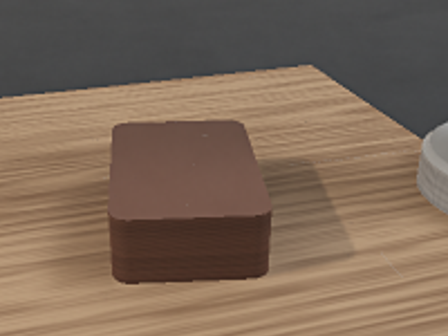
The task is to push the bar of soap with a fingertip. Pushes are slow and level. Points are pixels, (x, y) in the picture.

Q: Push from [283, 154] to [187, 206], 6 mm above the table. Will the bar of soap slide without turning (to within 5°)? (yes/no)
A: no
